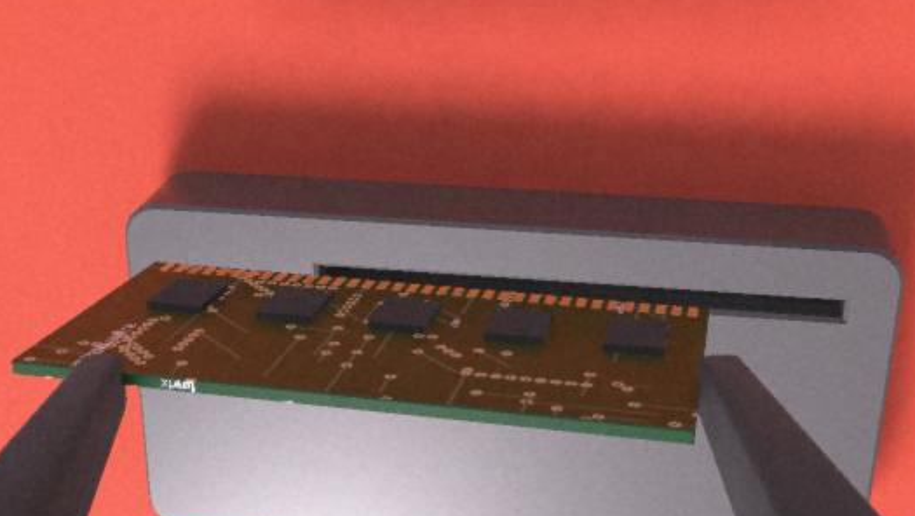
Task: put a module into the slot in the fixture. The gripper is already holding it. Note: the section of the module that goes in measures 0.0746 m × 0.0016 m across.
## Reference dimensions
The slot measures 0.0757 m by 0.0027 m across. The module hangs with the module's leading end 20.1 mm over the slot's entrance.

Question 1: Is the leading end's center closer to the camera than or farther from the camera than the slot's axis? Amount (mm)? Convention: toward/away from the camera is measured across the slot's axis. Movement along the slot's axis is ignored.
closer, 2.4 mm
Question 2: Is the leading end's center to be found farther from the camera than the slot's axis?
no
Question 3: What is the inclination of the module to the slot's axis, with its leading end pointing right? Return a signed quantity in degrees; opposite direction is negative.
4
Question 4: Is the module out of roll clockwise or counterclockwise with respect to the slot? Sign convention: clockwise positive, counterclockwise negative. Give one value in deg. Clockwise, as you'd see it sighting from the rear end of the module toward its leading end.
0
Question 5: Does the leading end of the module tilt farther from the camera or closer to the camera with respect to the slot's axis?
farther
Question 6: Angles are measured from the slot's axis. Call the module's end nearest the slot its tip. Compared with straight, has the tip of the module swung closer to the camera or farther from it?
farther
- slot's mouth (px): [573, 292]
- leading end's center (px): [421, 289]
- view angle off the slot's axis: 23°
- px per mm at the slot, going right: 7.0
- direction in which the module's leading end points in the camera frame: [0.22, -0.33, 0.92]
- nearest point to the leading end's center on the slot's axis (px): [561, 350]
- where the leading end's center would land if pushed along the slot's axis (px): [445, 236]
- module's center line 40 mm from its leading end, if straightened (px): [358, 431]
